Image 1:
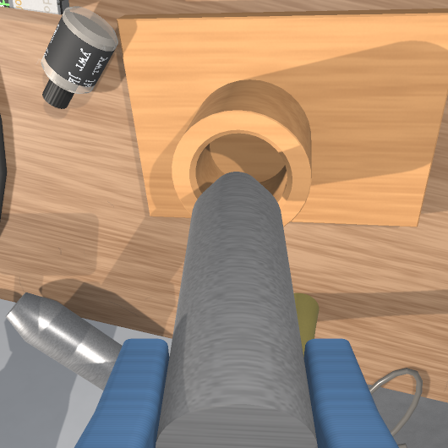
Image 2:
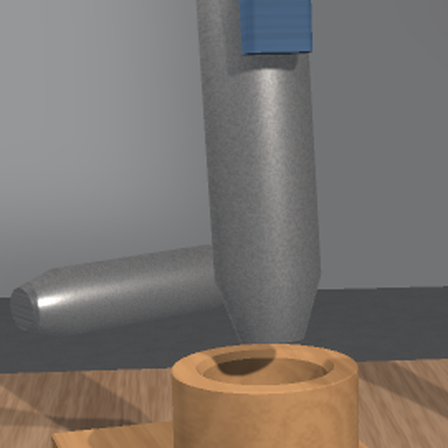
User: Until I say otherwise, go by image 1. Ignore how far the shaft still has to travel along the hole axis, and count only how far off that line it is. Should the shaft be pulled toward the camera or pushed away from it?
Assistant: pulled
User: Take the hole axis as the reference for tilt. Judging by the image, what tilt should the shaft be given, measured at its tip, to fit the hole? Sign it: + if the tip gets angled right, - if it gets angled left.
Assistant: 7°
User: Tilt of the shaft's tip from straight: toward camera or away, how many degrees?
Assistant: Away, 2°
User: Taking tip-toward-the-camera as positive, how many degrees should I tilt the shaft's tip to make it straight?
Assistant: 2 degrees
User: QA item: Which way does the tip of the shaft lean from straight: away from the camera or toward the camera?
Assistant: The tip leans 2° away from the camera.
